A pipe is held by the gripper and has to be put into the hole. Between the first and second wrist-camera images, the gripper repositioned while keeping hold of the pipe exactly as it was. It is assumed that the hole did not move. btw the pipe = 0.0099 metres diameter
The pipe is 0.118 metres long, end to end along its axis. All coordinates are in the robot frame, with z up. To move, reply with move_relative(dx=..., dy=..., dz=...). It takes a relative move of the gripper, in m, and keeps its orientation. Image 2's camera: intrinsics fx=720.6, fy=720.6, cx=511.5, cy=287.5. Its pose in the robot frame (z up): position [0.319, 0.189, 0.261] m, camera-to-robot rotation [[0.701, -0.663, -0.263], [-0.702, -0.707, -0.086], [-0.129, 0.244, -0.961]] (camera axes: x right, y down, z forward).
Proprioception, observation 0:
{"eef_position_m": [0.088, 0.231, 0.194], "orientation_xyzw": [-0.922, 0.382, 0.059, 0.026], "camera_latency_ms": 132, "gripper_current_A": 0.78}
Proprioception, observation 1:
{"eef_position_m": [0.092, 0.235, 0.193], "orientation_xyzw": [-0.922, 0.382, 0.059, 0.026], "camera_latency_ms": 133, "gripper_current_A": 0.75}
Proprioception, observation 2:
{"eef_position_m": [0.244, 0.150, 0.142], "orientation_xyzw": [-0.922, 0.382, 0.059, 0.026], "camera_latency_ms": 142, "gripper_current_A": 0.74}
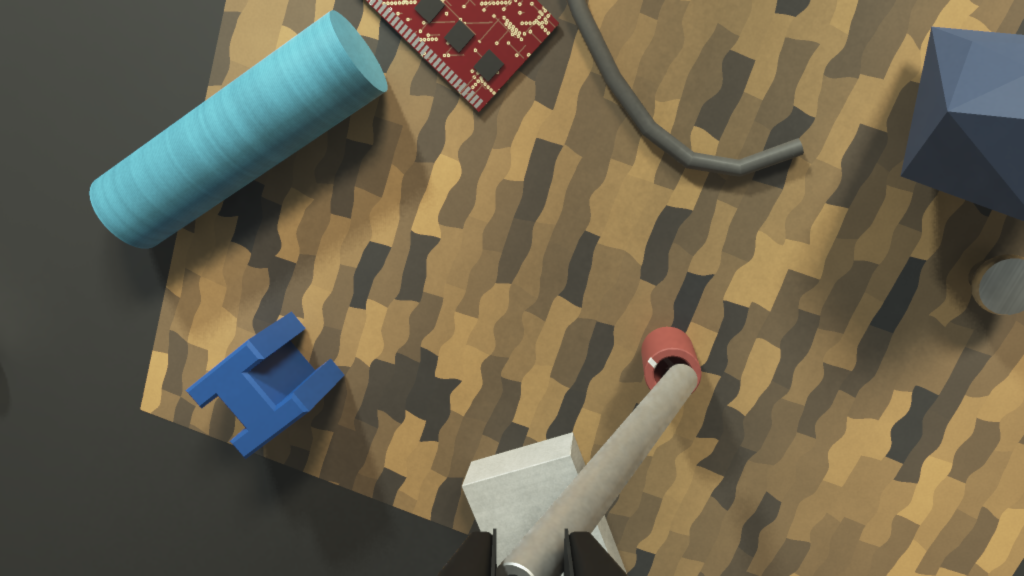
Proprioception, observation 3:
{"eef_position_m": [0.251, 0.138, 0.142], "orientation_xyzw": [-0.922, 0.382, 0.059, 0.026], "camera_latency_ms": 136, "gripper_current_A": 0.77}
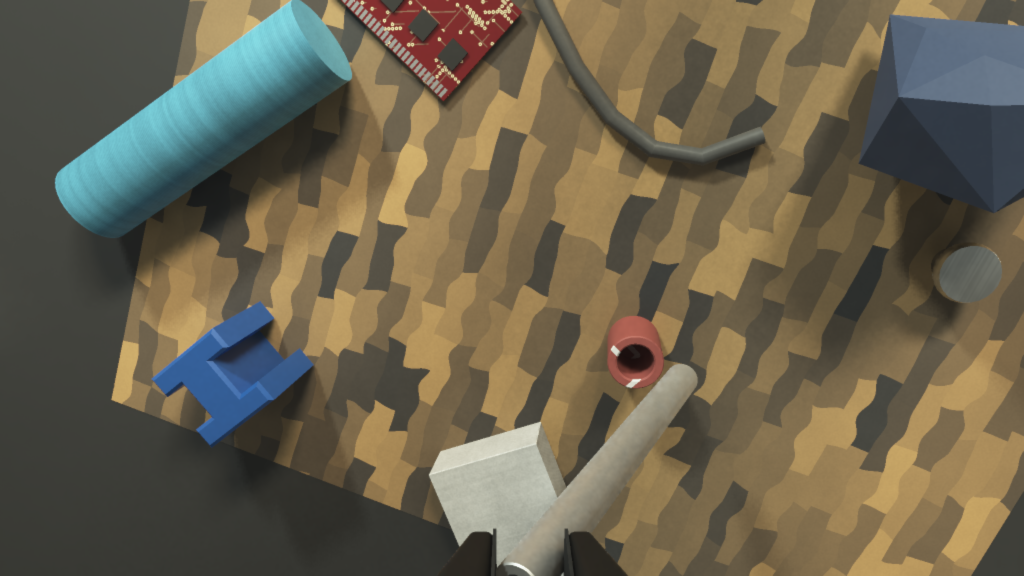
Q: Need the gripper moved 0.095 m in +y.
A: move_relative(dx=0.000, dy=0.095, dz=0.000)

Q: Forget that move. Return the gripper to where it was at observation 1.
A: move_relative(dx=-0.159, dy=0.097, dz=0.051)
